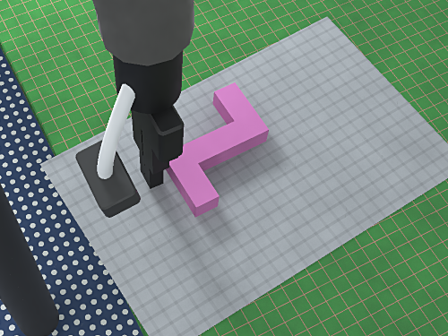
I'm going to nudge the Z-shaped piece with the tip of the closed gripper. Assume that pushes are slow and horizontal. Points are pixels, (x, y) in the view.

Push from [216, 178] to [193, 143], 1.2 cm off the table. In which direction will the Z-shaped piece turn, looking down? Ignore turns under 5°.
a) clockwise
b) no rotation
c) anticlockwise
a
